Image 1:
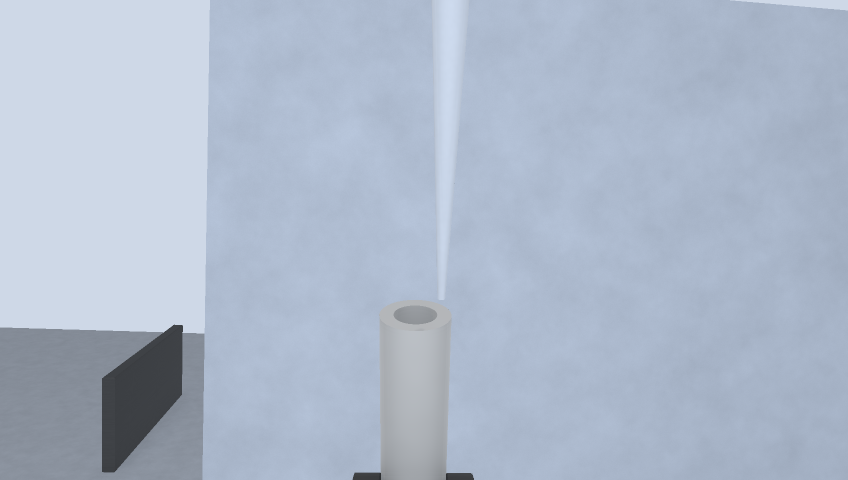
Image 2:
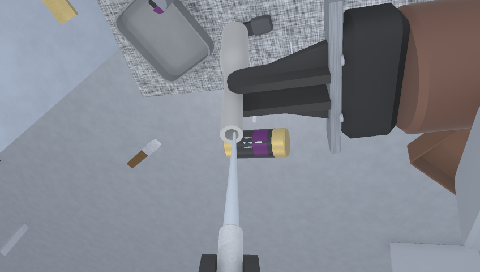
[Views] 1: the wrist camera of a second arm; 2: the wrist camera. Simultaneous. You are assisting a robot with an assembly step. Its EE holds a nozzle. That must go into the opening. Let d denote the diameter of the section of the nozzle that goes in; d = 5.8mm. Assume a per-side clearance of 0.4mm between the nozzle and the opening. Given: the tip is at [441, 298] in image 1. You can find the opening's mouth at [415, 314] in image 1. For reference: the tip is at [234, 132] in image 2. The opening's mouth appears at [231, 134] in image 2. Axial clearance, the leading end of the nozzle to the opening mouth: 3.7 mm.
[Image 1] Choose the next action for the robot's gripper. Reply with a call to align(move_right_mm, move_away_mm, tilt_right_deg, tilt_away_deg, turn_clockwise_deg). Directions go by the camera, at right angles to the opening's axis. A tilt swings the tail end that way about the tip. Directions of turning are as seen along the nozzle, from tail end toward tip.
align(-3.8, 2.1, 0, 0, 0)
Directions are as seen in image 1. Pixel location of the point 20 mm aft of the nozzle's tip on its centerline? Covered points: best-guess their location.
[445, 163]
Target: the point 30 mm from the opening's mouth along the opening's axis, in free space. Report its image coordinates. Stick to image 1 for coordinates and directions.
[417, 113]
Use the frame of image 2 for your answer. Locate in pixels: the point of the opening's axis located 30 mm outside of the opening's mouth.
[229, 181]
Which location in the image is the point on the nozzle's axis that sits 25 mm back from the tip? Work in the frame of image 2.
[233, 172]
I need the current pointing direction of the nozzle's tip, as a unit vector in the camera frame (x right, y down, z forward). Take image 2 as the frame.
[0.01, -0.64, 0.77]
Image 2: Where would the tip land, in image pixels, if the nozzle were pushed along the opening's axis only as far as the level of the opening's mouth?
[234, 127]
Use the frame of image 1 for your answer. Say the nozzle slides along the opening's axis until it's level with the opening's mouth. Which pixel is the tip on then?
[440, 321]
